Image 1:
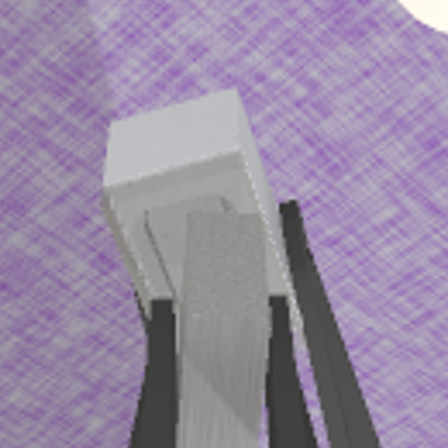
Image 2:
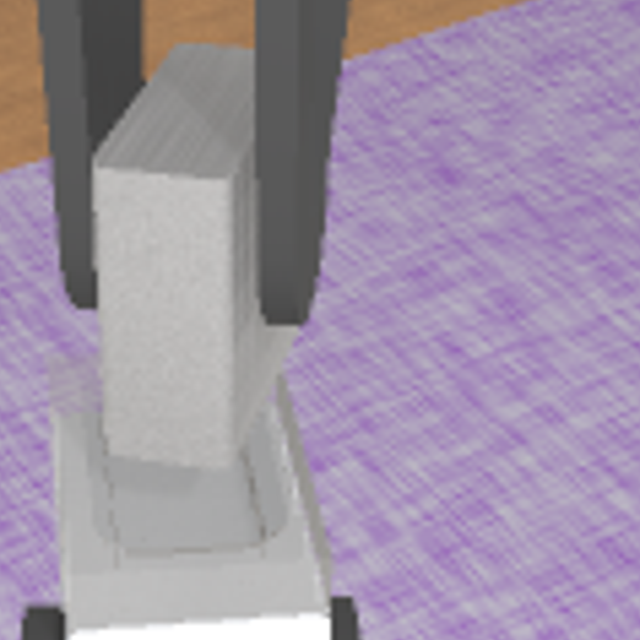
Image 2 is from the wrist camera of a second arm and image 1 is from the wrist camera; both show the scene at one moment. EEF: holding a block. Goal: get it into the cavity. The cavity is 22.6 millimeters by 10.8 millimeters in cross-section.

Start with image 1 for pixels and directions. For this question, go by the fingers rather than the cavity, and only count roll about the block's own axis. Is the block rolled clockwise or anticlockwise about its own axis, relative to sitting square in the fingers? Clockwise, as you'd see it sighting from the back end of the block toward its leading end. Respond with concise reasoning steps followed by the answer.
Across its leading end, its midline runs from [181, 280] to [256, 284]
Square in the fingers, that would run from [181, 283] to [256, 281]
So it's rolled about 5° clockwise
Answer: clockwise
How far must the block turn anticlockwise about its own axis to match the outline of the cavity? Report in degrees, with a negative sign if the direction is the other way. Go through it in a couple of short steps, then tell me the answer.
Across its leading end, its midline runs from [181, 280] to [256, 284]
Matched to the cavity, that would run from [183, 292] to [255, 272]
So it's rolled about 22° clockwise
Answer: +22
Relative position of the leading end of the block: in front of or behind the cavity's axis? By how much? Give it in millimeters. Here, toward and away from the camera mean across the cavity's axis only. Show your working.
Image 1: leading end at [219, 282], cavity at [207, 282]
Image 2: leading end at [206, 387], cavity at [179, 449]
Let g be the gap along the axis, d the offset away from image 1's camera, and s the offset to the right in image 1
s ≈ 1.6 mm
In image 1 it looks 0.0 mm out along the axis: 0.56 g + 0.83 d - 0.01 s = 0.0
In image 2 it looks 4.6 mm out along the axis: 0.84 g - 0.52 d - 0.11 s = 4.6
Solving: g = 4.0 mm, d = -2.7 mm
Answer: in front, 2.7 mm
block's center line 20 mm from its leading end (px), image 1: [221, 379]
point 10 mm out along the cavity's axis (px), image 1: [207, 326]
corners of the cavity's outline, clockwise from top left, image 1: [140, 224], [220, 202], [269, 337], [194, 357]
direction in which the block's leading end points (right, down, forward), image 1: [-0.05, -0.56, 0.83]
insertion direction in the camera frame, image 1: [-0.05, -0.55, 0.83]
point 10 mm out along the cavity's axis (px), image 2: [176, 333]
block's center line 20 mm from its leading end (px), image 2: [202, 140]
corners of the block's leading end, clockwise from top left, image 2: [183, 311], [302, 326], [231, 472], [100, 454]
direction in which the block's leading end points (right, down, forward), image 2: [0.01, 0.80, 0.60]
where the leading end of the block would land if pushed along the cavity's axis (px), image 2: [206, 433]
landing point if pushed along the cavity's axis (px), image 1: [218, 265]
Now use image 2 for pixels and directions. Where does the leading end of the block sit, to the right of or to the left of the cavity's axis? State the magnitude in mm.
right, 2.1 mm
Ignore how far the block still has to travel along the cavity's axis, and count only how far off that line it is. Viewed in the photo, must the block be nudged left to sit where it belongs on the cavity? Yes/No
Yes
